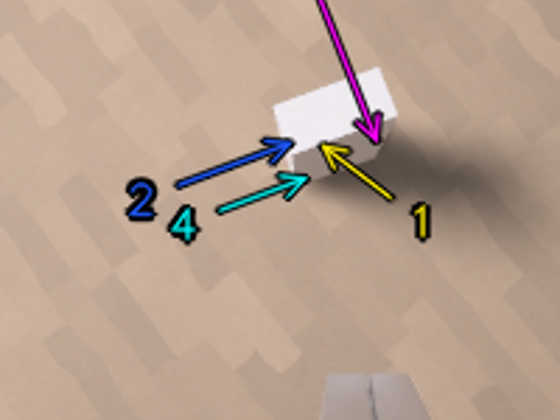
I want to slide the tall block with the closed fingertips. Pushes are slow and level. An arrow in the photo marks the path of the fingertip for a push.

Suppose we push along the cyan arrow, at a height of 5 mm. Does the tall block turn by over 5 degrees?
Yes

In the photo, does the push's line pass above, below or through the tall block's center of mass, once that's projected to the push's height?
Below it

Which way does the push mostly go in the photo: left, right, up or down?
right

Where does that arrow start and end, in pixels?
From [219, 210] to [304, 178]
